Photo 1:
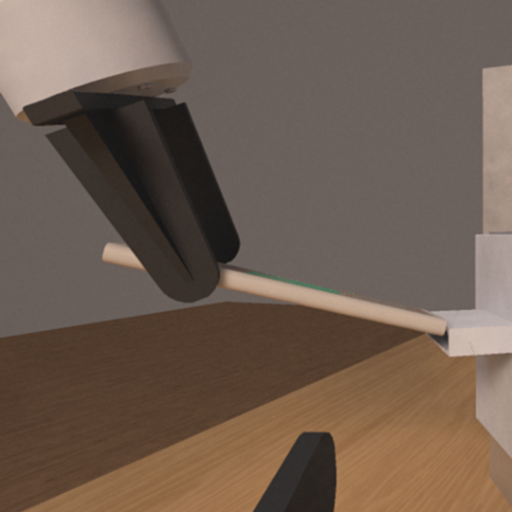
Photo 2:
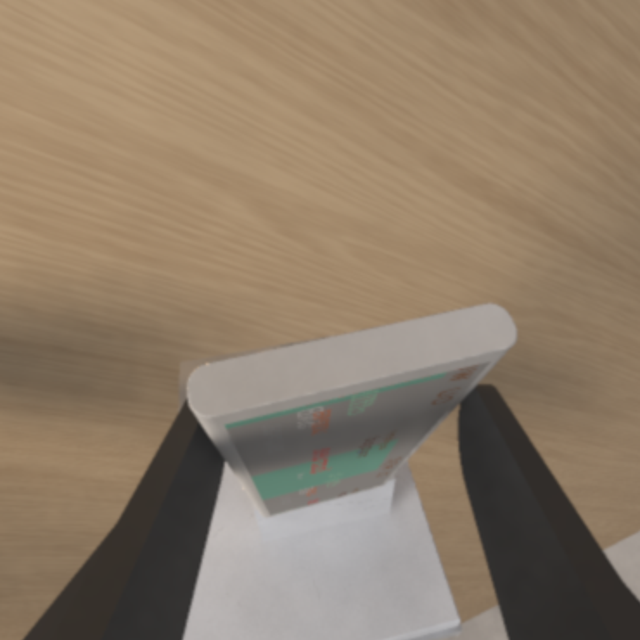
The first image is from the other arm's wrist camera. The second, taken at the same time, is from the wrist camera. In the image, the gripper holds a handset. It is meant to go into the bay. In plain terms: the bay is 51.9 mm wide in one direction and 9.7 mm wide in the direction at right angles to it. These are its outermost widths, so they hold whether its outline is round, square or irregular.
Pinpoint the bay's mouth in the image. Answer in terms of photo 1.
[436, 332]
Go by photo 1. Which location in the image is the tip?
[433, 322]
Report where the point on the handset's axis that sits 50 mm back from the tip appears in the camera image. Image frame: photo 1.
[333, 299]
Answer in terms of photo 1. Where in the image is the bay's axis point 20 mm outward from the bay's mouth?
[396, 334]
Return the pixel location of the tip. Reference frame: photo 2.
[324, 490]
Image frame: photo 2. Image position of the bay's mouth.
[322, 478]
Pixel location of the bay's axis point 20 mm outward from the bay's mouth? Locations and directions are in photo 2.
[321, 453]
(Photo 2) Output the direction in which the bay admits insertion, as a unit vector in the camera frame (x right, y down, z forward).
[0.01, 0.76, 0.65]
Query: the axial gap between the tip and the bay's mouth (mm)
1.2 mm
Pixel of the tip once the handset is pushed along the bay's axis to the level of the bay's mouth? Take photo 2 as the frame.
[324, 491]
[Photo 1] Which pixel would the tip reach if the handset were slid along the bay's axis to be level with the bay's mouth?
[436, 322]
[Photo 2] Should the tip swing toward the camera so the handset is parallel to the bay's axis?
Yes
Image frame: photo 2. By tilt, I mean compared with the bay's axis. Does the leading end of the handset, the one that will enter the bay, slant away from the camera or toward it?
away
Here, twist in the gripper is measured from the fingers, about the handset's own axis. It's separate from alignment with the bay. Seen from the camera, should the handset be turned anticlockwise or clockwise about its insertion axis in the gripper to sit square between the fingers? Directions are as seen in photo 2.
Clockwise
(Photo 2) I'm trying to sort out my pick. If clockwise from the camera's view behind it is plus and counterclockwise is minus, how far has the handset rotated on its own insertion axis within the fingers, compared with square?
-14.8°
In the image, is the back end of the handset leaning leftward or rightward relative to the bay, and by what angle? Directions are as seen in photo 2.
Rightward, 2.6°
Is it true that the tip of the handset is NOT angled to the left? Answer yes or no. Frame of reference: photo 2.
no
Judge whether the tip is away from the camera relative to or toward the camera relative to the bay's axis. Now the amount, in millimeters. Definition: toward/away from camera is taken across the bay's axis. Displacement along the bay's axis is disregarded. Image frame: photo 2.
Toward, 5.2 mm
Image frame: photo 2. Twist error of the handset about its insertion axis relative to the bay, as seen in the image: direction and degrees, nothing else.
counterclockwise 2.5°
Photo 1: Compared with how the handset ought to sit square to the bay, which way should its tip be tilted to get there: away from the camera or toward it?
Toward it
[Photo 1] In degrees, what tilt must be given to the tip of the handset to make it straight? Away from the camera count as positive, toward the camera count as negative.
-2.4°
